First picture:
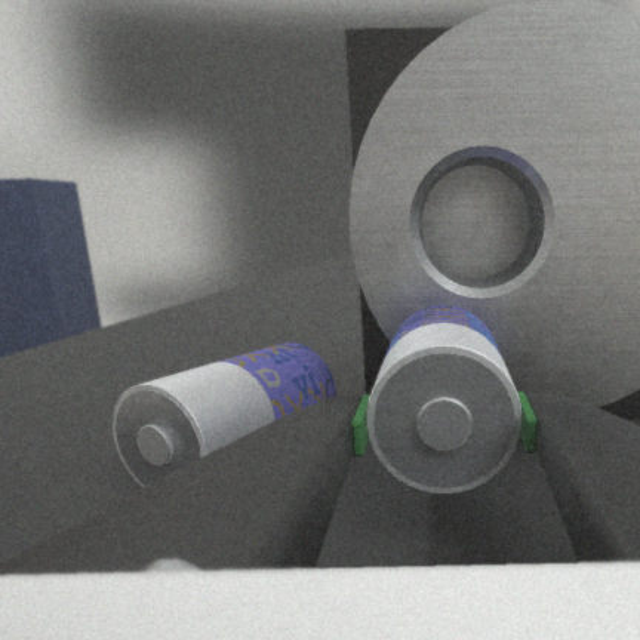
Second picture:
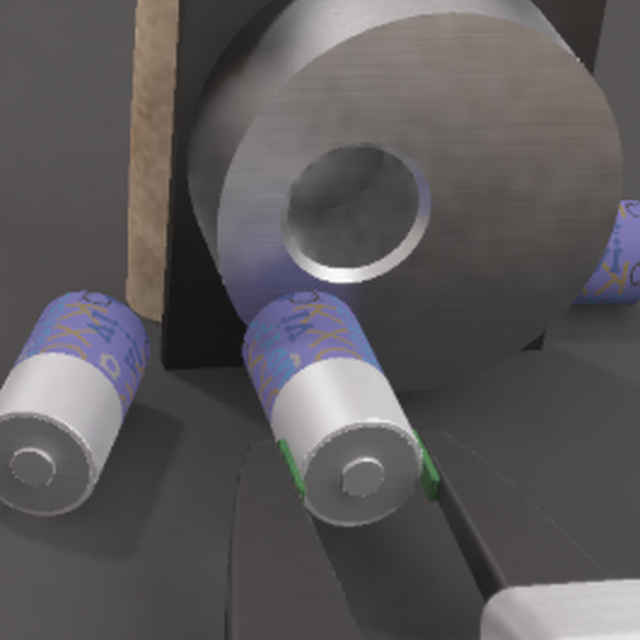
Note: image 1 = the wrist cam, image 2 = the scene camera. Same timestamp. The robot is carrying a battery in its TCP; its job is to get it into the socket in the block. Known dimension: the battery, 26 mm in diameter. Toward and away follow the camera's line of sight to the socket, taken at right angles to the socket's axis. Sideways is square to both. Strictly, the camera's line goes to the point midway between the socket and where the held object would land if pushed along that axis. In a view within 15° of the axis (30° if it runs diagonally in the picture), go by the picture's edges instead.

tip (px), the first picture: (443, 360)
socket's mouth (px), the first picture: (482, 224)
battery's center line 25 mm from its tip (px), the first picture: (443, 385)
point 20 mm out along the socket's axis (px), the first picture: (488, 225)
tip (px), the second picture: (300, 342)
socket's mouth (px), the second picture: (356, 214)
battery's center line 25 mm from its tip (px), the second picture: (329, 405)
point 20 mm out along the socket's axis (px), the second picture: (382, 262)
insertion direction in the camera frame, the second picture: [-0.27, -0.62, 0.74]
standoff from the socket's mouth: 0.1 mm
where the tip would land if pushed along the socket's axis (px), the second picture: (300, 342)
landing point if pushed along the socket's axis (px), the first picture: (443, 359)
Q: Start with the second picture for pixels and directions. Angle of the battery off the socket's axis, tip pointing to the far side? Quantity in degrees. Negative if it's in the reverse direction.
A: 0
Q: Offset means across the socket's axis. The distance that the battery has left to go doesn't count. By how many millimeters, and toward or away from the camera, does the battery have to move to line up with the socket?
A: 22.6 mm toward the camera.
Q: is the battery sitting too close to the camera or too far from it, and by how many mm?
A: too far from the camera, 22.6 mm
